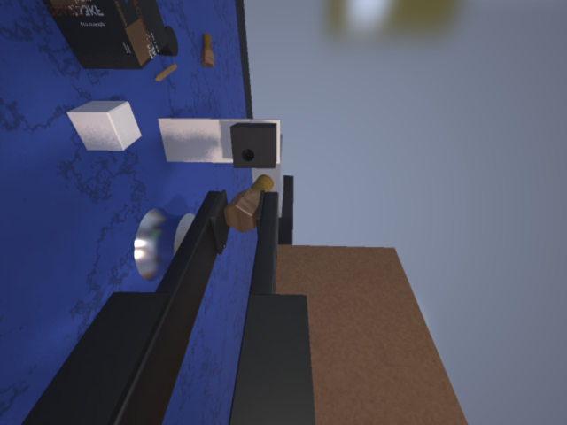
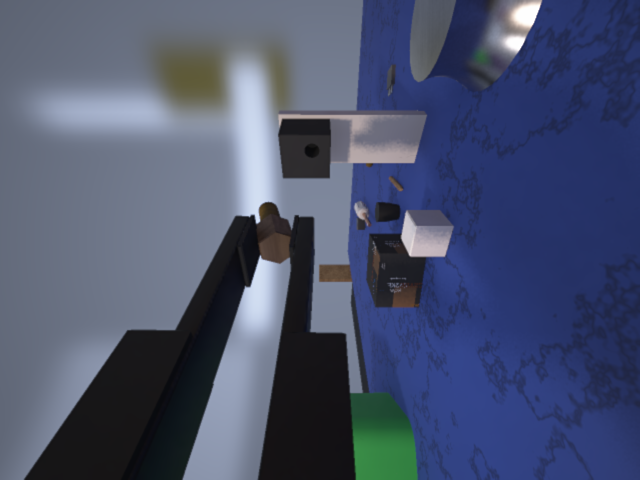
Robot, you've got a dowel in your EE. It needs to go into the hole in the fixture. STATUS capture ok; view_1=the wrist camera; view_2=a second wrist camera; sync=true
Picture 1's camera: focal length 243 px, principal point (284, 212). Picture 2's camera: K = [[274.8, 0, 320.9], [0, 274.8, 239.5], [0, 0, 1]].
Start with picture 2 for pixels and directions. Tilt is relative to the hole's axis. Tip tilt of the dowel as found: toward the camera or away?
As found, the tip is tilted 14° away from the camera.

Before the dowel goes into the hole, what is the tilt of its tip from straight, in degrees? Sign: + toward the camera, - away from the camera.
-14°

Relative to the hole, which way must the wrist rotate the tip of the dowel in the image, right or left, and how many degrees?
Right, 13 degrees

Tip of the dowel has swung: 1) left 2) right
1
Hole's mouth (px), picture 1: (247, 155)
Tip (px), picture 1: (265, 182)
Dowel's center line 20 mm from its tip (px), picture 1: (253, 199)
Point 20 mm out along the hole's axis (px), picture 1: (244, 160)
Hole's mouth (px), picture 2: (311, 150)
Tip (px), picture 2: (268, 210)
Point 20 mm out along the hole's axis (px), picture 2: (311, 163)
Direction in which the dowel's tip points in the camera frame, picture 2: [-0.27, -0.53, 0.81]
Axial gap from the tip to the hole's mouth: 74.5 mm
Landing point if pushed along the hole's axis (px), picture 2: (281, 150)
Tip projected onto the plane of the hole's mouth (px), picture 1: (273, 155)

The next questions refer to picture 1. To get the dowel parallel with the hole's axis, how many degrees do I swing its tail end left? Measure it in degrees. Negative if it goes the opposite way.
-15

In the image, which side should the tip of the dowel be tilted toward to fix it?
Left
